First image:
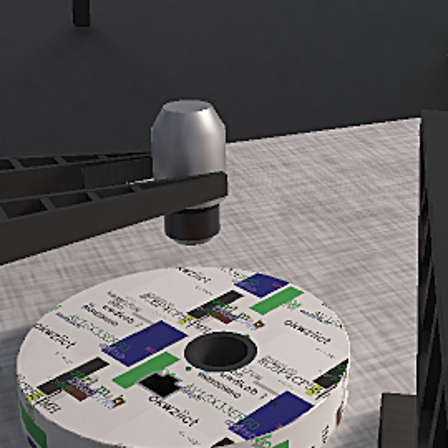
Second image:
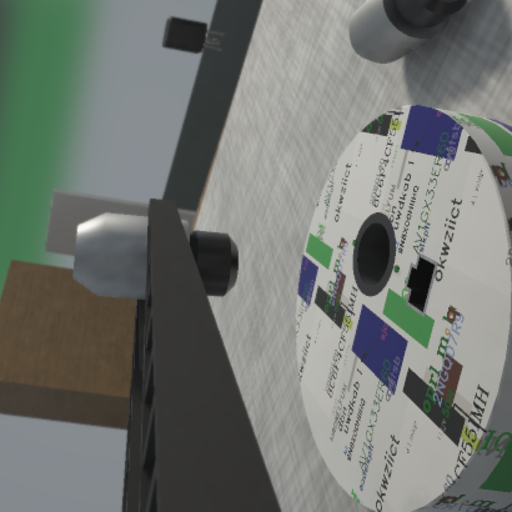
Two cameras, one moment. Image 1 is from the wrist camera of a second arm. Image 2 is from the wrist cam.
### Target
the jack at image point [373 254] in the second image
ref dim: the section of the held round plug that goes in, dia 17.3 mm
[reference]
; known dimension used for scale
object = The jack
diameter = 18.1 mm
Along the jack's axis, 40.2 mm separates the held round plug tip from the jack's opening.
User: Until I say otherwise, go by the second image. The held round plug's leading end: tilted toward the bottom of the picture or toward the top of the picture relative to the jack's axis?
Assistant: up

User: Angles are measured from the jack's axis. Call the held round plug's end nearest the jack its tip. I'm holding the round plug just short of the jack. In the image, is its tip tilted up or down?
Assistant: Up
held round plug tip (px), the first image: (192, 237)
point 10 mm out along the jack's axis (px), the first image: (220, 325)
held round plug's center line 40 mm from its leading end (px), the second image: (87, 252)
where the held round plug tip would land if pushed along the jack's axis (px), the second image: (371, 287)
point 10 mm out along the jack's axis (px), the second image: (339, 248)
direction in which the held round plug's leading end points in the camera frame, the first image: [-0.02, 0.95, 0.31]
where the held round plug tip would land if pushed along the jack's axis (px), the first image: (194, 345)
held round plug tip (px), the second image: (233, 265)
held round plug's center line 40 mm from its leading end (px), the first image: (187, 116)

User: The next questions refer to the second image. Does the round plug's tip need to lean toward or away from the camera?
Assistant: It needs to lean away from the camera.

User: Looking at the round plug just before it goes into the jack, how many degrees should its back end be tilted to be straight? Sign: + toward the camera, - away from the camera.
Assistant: +3°
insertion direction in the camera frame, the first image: [-0.06, 0.92, 0.38]
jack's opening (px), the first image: (220, 351)
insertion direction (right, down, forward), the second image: [0.98, 0.17, 0.10]
